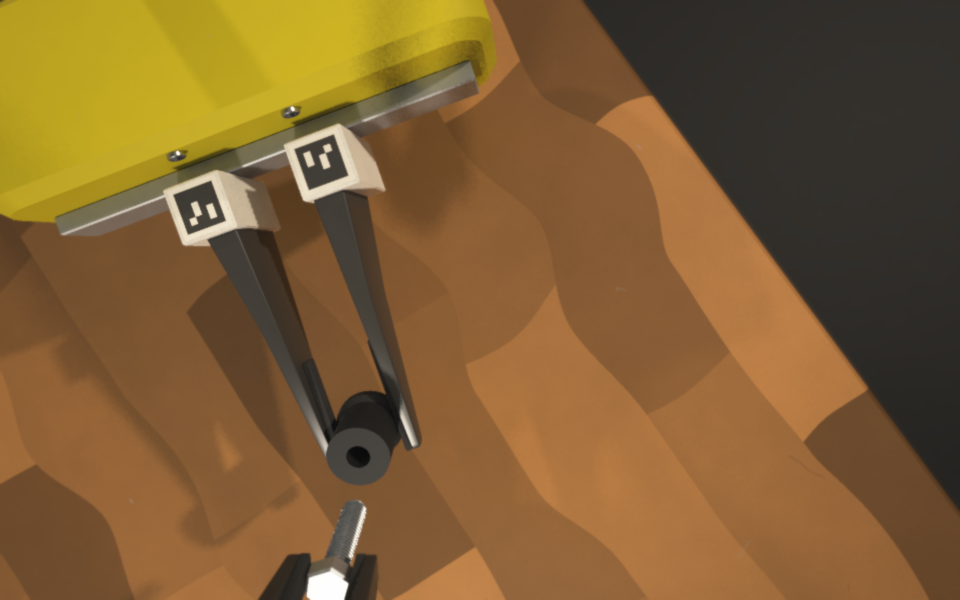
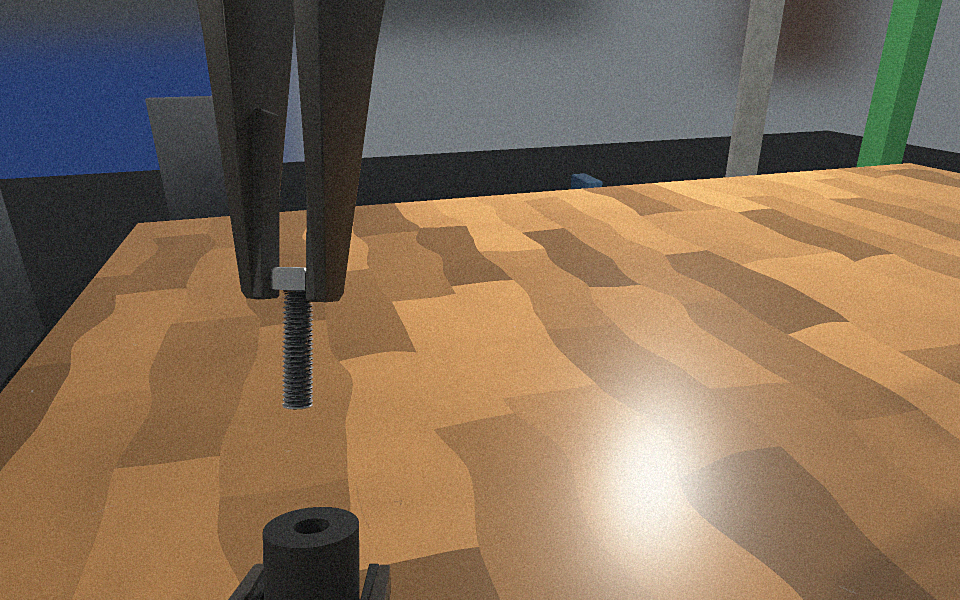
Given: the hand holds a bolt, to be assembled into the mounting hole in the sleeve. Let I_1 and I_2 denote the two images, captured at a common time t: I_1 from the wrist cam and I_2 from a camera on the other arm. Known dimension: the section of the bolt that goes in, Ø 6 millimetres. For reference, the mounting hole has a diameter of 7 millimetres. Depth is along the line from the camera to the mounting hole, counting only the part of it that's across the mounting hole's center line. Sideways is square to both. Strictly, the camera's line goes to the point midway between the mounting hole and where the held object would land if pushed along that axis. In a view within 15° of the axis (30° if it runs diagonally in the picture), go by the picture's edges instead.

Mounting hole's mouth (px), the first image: (358,457)
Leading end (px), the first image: (354,509)
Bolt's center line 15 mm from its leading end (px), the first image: (341,549)
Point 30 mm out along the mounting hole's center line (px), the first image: (333,521)
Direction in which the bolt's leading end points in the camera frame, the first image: [0.01, -0.29, 0.96]
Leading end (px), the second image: (297,406)
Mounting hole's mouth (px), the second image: (311,525)
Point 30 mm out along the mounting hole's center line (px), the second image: (309,376)
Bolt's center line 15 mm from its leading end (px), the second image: (297,331)
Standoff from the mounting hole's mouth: 2.3 cm
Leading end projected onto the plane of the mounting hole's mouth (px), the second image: (299,520)
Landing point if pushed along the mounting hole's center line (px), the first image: (371,460)
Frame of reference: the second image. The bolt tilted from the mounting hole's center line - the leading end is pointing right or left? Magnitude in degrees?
1 degree left
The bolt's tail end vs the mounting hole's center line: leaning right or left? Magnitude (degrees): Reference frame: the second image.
1 degree right
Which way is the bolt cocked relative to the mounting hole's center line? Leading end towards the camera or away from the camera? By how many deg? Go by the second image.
1 degree towards
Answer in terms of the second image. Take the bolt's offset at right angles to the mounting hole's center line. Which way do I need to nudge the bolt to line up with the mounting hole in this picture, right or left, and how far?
Right, 2 mm
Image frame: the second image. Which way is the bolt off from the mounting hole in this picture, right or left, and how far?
Left, 2 mm
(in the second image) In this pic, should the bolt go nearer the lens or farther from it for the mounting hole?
Nearer
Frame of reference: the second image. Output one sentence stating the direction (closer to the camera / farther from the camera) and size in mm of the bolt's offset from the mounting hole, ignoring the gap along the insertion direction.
The bolt is 3 mm farther from the camera.
